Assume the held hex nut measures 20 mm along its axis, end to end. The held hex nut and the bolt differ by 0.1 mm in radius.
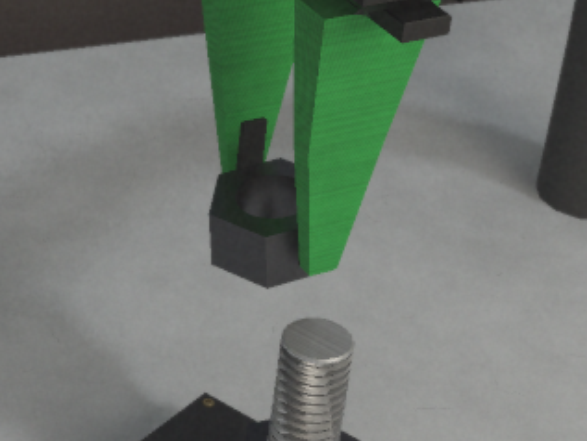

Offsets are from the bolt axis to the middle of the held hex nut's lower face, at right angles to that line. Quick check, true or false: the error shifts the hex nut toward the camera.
False
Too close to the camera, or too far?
Too far.
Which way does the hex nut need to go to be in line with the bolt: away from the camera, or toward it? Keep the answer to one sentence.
It needs to go toward the camera.
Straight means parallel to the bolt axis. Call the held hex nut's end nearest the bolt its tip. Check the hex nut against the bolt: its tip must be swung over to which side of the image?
Left
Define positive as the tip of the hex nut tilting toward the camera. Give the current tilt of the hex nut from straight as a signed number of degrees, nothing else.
-3
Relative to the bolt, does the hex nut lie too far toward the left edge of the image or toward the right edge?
It lies too far toward the left edge.
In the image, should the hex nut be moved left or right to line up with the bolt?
Right
